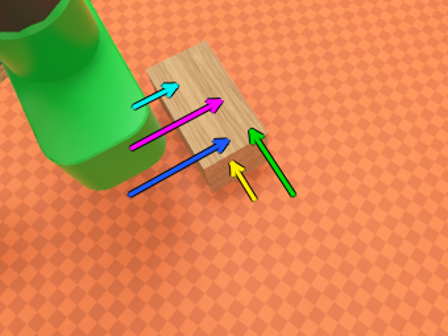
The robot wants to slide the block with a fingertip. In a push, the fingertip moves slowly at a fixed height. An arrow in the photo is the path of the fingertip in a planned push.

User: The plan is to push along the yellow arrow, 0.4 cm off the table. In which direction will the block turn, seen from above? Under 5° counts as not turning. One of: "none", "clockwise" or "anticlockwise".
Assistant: none
